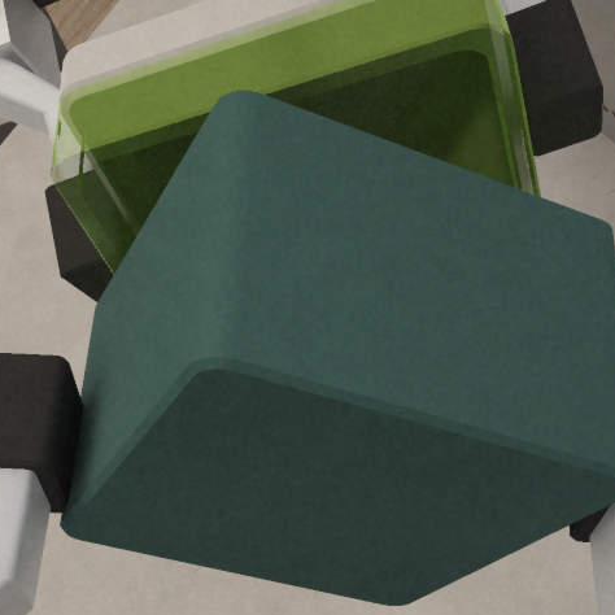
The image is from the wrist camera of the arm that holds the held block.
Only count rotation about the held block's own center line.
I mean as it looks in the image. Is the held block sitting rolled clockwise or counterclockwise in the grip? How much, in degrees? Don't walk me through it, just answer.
25° clockwise

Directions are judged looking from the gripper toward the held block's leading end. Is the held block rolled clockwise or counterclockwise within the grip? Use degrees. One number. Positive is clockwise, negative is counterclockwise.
25
